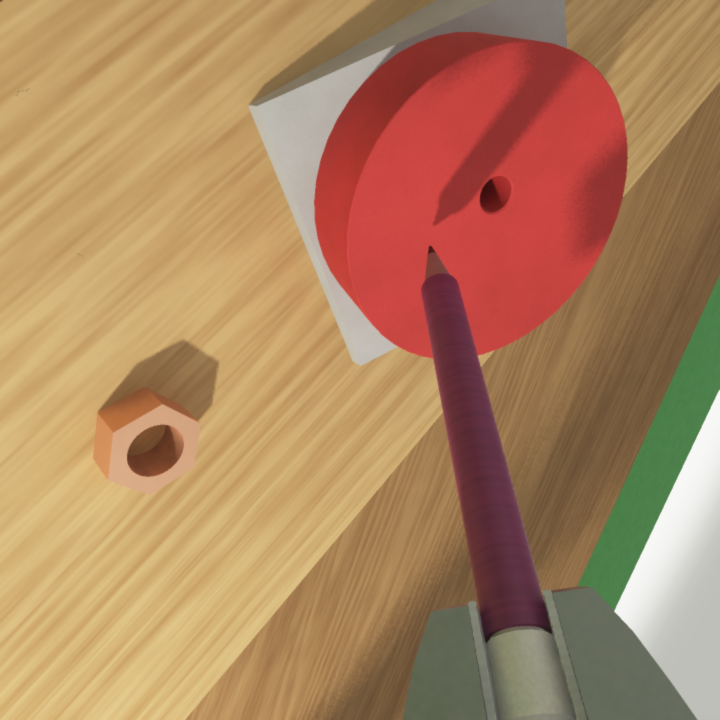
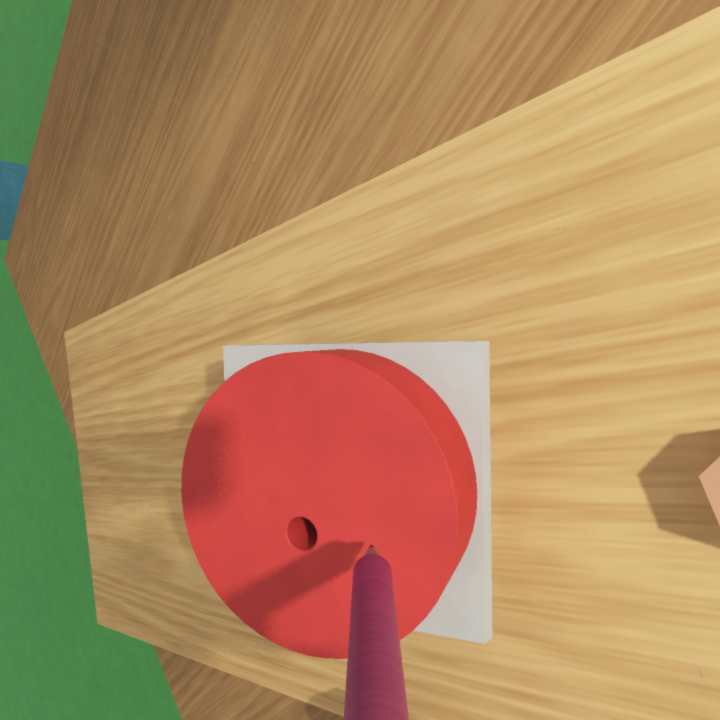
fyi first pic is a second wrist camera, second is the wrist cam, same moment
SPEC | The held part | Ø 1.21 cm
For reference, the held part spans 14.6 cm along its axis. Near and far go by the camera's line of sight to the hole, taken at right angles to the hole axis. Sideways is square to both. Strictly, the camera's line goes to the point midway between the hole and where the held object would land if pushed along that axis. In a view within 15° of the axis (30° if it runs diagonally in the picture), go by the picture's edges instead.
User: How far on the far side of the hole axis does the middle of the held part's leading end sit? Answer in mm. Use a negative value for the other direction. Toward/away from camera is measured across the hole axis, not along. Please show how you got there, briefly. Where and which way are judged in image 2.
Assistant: Image 2: leading end at (371, 546), hole at (301, 534)
Image 1: leading end at (430, 247), hole at (496, 194)
Let g be the gap along the axis, d the offset away from image 2's camera, and s the offset downward in image 2
s ≈ 19.7 mm
In image 2 it looks -18.4 mm out along the axis: 0.56 g + 0.82 d - 0.06 s = -18.4
In image 1 it looks 25.3 mm across the axis (down is positive): -1.0 d - 0.06 s = 25.3
Solving: g = 8.0 mm, d = -26.5 mm
Final answer: -26.5

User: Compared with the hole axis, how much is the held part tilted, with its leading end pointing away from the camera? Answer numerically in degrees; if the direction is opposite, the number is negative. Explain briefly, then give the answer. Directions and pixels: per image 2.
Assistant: Leading end at (371, 546)
50 mm back along its center line: (373, 609)
If it were straight, that would be at (305, 611)
The difference has a component of 47.9 px toward the camera
At about 3.13 px/mm, that's 47.9 / 3.13 = 15.3 mm
Its back end leans asin(15.3 / 50) = 18° that way, so its leading end points away from the camera
Final answer: 18

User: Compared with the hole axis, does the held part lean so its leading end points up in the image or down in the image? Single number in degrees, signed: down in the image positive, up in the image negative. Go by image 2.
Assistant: -12
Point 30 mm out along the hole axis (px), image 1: (548, 222)
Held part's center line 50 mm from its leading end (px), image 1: (451, 340)
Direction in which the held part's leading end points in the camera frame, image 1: [-0.03, -0.69, 0.72]
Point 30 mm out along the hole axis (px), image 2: (259, 563)
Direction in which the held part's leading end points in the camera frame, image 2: [0.01, -0.01, 1.00]
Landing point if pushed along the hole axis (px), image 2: (379, 538)
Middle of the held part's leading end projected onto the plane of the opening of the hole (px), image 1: (419, 238)

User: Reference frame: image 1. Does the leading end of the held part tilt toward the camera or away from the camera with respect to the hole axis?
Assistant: Away

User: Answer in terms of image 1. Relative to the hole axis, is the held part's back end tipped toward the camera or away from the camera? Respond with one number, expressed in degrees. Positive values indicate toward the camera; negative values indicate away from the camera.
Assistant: 12

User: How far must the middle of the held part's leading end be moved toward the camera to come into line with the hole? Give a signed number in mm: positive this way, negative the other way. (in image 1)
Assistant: -18.6

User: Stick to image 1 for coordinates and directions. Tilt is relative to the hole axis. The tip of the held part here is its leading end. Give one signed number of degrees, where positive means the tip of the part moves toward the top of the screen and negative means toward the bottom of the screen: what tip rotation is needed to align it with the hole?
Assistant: -18
